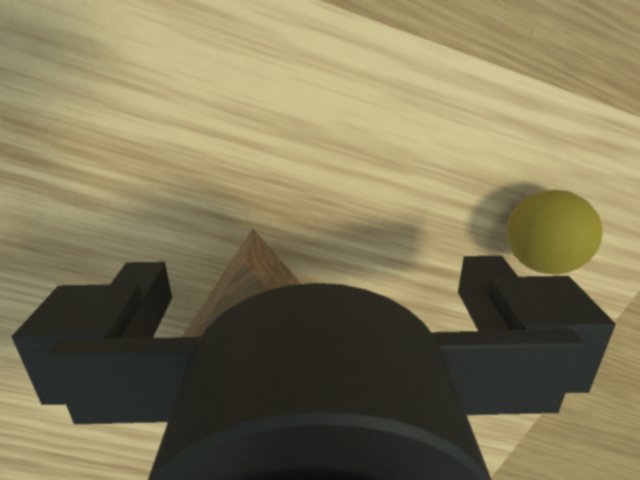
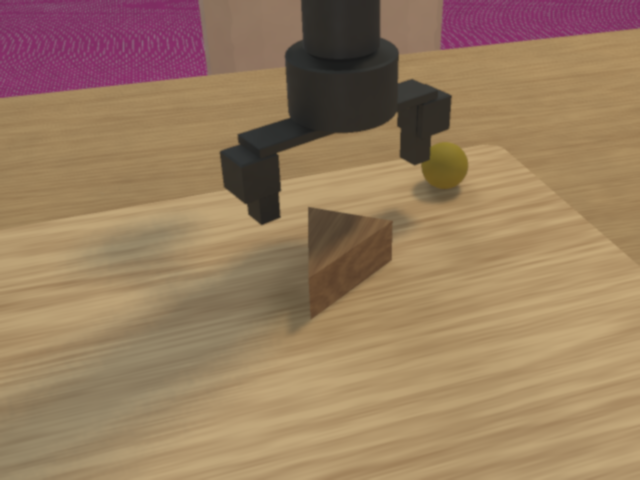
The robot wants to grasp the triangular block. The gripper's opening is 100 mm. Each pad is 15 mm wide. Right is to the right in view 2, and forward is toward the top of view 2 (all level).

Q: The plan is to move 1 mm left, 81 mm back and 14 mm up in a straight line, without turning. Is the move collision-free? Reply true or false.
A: true
